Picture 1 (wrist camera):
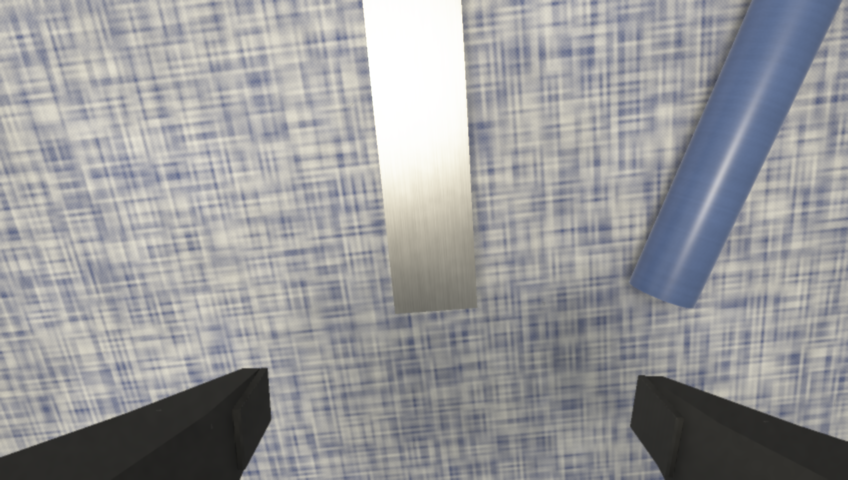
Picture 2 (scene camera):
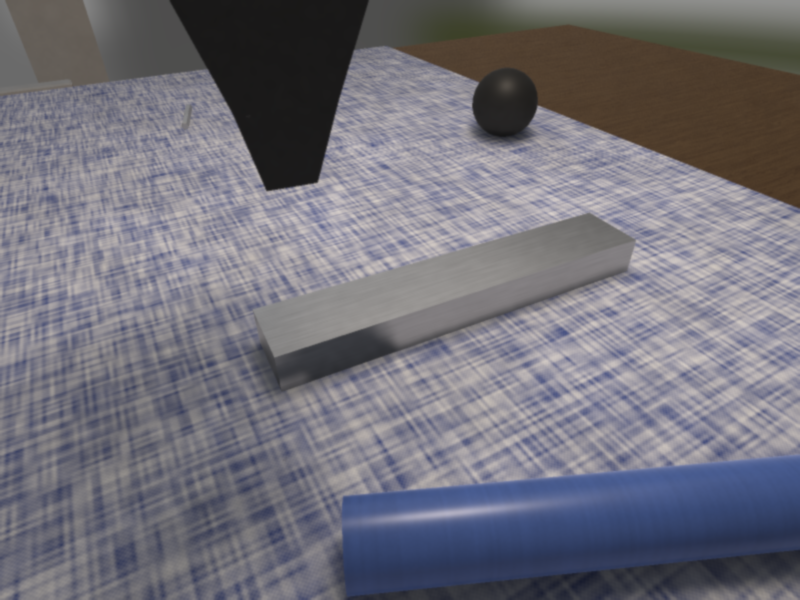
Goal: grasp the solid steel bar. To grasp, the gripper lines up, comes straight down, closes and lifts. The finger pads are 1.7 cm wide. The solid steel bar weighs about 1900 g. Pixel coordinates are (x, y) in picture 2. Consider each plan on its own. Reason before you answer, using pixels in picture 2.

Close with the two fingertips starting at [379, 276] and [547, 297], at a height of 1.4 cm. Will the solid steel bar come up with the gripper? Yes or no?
Way in: clear.
The fingers overlap it by 1.0 cm from their tips.
They meet a corner or a slope.
That's too steep for friction to hold.
Answer: No

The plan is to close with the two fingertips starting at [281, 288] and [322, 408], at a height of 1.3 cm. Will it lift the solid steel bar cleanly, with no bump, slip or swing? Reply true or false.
Way in: clear.
The fingers overlap it by 1.1 cm from their tips.
Width at the pads: 4.4 cm
Once gripped, the pads press on it about 5° from head-on.
Weight: about 1900 g
Center of mass: [459, 288], 10.2 cm horizontally from the middle of where it's gripped
That's more twist than the pads can resist.
Answer: false
